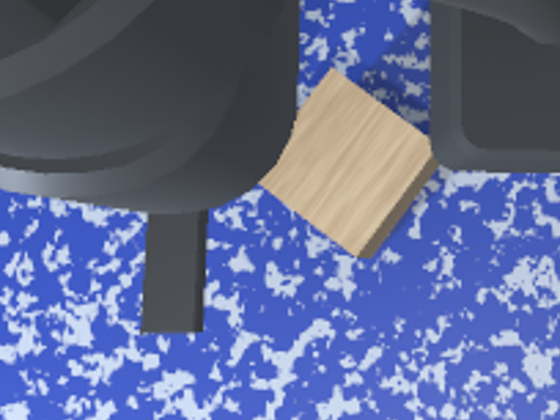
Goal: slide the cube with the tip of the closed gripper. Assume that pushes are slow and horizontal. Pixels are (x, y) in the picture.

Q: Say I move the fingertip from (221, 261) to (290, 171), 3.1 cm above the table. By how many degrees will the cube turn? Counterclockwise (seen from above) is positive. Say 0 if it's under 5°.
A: -22
